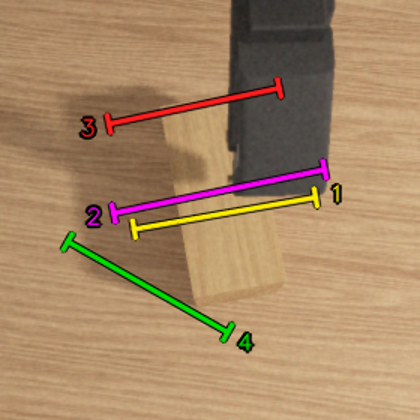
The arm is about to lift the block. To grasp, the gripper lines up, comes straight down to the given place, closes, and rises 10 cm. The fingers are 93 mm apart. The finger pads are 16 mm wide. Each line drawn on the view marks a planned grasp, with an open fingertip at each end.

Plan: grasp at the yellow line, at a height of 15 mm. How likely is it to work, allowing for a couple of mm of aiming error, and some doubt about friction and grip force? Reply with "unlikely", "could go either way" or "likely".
likely
